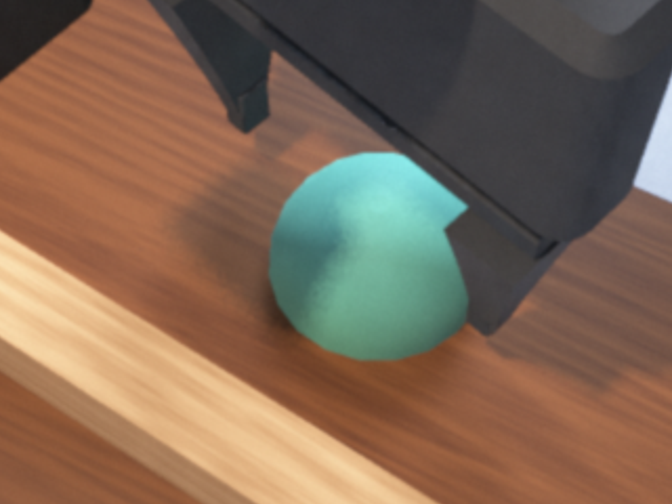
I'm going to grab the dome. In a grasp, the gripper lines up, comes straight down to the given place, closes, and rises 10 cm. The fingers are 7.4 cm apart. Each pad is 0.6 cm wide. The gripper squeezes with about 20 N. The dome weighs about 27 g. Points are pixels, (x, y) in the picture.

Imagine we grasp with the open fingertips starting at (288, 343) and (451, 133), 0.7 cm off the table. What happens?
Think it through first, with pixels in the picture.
Way in: clear.
The fingers overlap it by 2.0 cm from their tips.
Width at the pads: 5.2 cm
Once gripped, the pads press on it about 15° from head-on.
Weight: about 27 g
Center of mass: (378, 241), 0.3 cm horizontally from the middle of where it's gripped
The pads can hold that.
Answer: It's held firmly, and lifts cleanly.
